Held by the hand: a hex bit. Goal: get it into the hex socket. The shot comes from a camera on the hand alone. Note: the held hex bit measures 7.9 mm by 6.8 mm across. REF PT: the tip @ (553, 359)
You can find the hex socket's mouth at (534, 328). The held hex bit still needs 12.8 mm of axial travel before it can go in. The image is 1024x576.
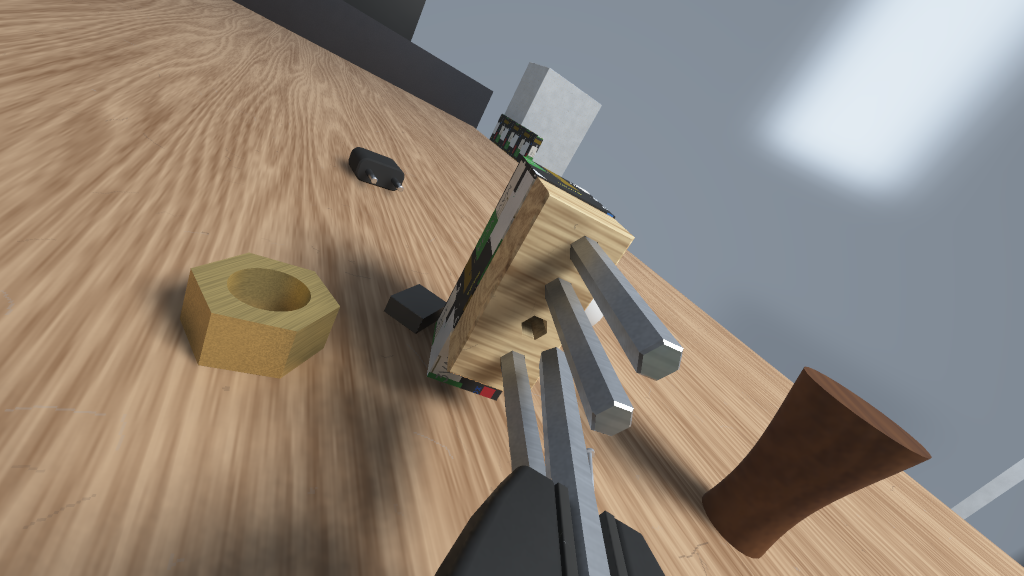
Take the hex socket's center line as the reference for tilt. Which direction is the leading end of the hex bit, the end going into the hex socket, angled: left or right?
right
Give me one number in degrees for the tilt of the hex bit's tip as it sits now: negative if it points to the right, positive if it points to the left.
-5°
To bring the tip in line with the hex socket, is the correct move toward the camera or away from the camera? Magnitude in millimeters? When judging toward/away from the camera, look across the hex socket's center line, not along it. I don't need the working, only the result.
toward, 2 mm
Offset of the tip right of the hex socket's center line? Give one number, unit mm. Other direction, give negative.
3
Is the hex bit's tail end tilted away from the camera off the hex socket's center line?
no
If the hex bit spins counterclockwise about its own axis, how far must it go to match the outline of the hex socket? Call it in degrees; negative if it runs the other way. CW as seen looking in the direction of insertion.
9
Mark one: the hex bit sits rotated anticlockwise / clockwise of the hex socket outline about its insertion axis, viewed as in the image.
clockwise
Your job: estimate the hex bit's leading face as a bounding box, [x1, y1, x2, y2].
[541, 348, 565, 369]
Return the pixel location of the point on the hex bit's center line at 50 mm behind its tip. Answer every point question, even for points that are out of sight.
(578, 562)
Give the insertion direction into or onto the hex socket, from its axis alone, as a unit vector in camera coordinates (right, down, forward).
[-0.09, -0.45, 0.89]
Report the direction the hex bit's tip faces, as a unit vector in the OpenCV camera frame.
[0.03, -0.39, 0.92]
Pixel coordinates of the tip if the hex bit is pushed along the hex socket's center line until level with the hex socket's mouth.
(545, 331)
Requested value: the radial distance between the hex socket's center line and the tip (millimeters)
3 mm
